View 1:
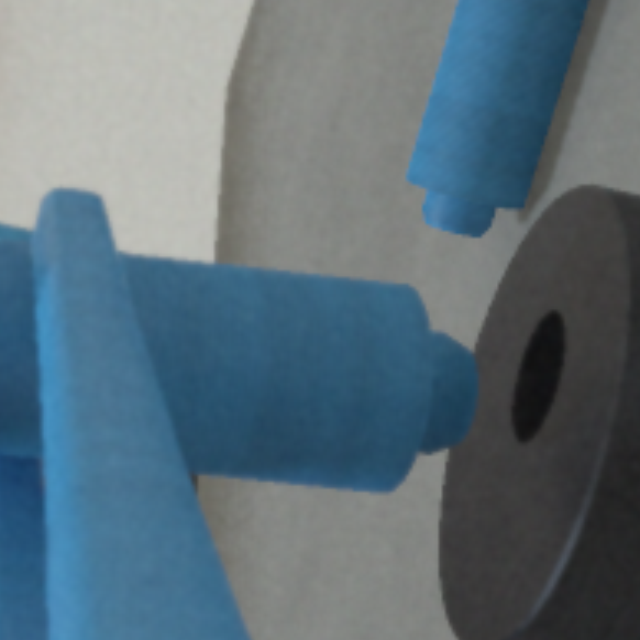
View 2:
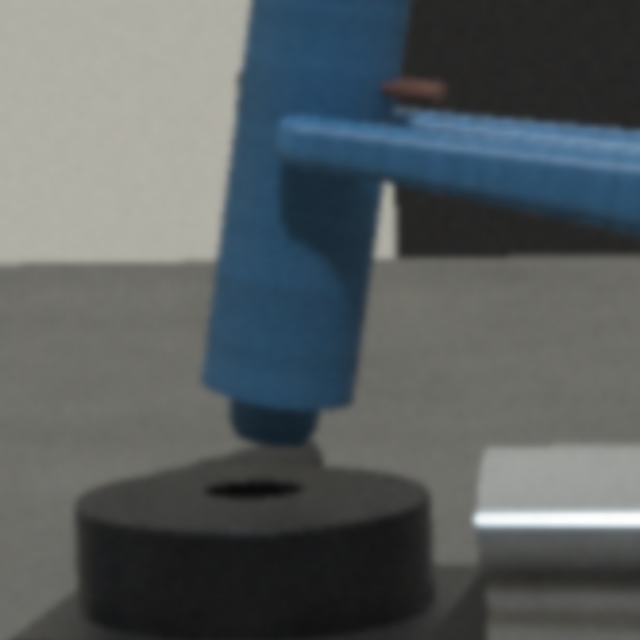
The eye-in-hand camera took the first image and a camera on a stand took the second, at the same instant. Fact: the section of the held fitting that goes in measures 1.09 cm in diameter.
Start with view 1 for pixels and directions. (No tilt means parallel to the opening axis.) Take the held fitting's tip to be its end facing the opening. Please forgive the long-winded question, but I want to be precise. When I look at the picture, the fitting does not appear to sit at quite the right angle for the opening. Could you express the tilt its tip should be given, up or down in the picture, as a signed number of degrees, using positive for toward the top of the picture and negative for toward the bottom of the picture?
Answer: -7°
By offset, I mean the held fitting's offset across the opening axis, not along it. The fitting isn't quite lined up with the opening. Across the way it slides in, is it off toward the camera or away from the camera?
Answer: toward
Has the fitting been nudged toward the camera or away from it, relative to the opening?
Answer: Toward it
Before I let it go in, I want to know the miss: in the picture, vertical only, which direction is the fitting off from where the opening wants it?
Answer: Down
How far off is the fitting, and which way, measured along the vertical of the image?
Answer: 3.2 mm toward the bottom
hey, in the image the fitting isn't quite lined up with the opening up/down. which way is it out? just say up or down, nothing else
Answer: down
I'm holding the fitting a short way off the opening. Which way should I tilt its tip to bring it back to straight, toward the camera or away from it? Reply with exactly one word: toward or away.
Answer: toward
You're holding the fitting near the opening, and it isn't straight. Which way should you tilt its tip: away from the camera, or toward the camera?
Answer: toward
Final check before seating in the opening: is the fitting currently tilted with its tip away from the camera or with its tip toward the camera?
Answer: It is tilted with its tip 8° away from the camera.
